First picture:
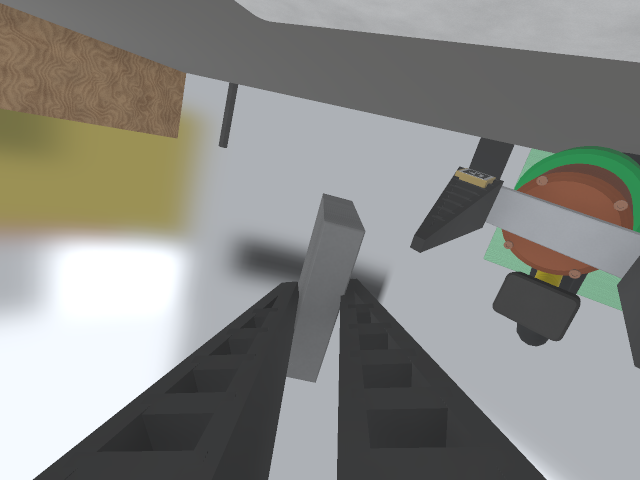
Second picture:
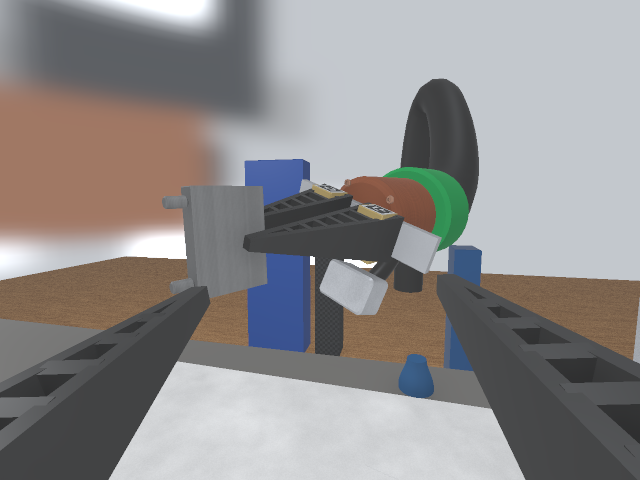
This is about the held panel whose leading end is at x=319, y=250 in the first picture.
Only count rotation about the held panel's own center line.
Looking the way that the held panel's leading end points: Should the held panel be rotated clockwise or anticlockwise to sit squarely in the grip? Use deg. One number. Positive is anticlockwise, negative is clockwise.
19.7
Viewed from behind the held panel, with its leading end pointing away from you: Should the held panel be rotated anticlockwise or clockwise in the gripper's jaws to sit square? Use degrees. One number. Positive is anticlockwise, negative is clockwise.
19.7
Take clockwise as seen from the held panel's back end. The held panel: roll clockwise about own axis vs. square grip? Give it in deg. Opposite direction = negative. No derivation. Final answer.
19.7
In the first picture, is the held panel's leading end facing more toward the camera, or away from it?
away
